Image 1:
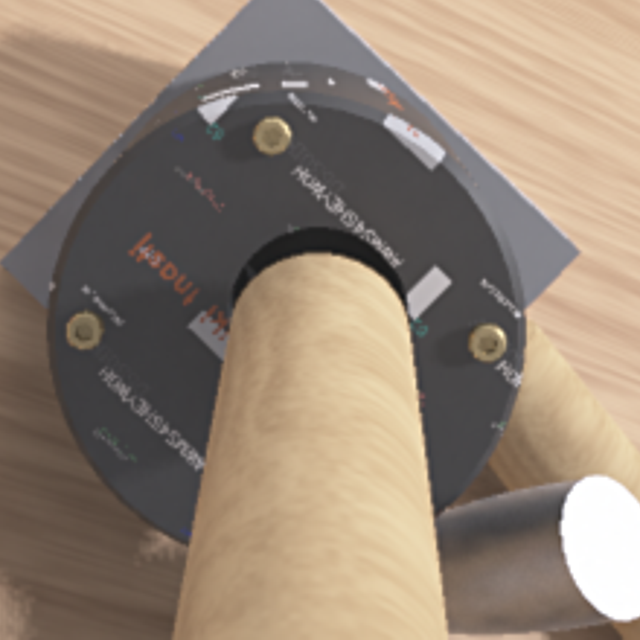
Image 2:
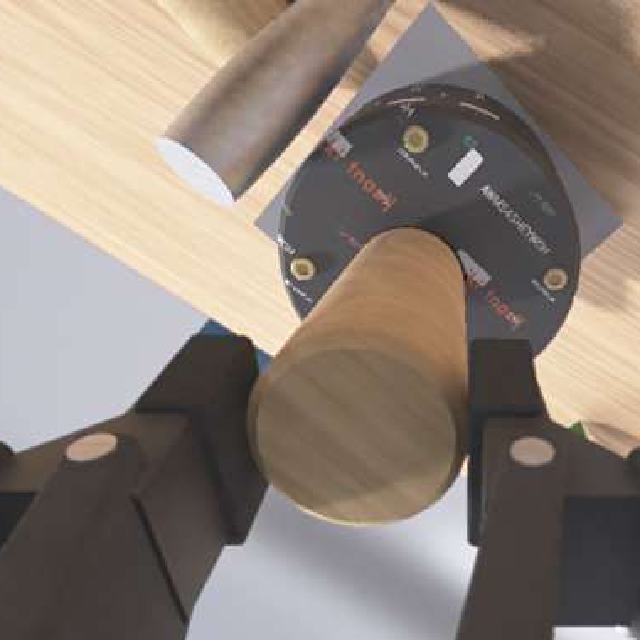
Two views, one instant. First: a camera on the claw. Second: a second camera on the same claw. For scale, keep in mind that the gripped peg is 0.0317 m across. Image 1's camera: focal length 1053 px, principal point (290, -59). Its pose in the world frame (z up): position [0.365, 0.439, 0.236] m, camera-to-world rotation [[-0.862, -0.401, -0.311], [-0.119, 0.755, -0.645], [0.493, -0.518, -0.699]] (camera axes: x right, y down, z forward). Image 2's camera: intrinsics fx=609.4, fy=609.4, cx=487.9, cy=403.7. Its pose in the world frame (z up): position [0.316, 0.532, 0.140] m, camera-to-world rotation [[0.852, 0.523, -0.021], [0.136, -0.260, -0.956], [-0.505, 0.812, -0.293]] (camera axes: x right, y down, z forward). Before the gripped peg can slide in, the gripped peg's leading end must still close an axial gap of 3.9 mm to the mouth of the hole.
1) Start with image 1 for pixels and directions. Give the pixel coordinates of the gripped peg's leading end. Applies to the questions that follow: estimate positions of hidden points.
(319, 331)
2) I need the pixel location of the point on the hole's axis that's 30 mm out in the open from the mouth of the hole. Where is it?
(321, 389)
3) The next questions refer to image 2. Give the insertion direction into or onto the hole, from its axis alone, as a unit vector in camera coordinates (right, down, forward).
[-0.01, -0.56, 0.83]
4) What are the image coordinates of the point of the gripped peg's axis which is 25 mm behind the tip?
(401, 306)
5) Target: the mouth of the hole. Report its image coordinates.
(410, 281)
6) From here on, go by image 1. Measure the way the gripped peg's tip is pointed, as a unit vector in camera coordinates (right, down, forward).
[0.04, -0.18, 0.98]
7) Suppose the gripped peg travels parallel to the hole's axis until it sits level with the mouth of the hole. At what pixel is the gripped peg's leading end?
(319, 323)
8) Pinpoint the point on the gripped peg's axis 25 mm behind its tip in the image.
(317, 419)
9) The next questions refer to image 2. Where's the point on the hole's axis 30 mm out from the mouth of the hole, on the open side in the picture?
(399, 328)
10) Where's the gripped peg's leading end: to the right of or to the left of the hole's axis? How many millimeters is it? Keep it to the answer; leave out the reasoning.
0.4 mm left
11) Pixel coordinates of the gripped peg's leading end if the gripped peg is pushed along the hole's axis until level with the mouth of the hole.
(409, 278)
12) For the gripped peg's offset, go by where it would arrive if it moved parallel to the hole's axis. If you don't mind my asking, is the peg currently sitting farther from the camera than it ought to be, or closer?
closer
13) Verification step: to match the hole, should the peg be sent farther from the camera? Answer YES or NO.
YES
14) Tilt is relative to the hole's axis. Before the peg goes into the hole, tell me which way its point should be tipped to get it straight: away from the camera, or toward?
Toward
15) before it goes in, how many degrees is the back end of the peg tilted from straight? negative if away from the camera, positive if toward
+10°
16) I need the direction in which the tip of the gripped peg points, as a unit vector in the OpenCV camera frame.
[-0.05, -0.41, 0.91]
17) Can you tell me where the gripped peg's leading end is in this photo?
(408, 283)
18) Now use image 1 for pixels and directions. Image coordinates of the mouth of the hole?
(318, 317)
